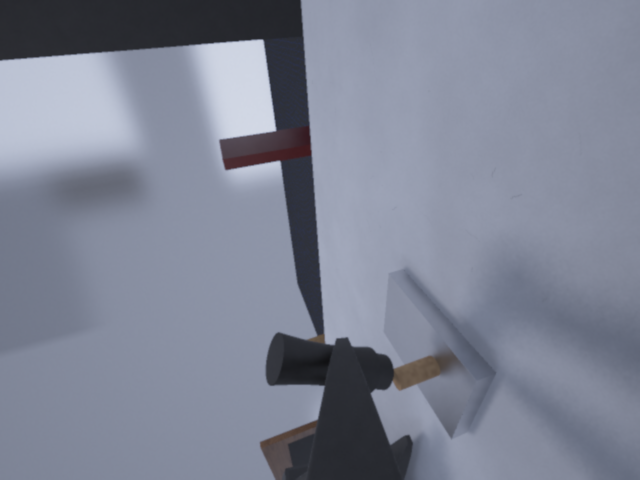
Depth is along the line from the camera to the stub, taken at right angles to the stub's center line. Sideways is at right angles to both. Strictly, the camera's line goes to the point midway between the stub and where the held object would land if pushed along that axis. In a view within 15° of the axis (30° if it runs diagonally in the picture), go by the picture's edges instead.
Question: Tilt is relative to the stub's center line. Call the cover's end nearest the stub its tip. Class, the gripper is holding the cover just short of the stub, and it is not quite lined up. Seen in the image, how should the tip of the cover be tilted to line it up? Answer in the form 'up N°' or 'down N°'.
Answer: up 19°

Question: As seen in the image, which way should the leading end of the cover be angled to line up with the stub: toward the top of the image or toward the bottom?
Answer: top

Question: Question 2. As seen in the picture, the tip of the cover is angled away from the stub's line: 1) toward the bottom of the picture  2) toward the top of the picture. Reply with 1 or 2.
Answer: 1

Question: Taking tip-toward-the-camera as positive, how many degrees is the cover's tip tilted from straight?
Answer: -25 degrees

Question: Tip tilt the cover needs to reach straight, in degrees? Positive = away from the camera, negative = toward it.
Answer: -25°

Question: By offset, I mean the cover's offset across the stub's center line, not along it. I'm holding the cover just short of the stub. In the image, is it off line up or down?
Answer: up

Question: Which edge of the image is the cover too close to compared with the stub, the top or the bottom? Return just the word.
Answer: top
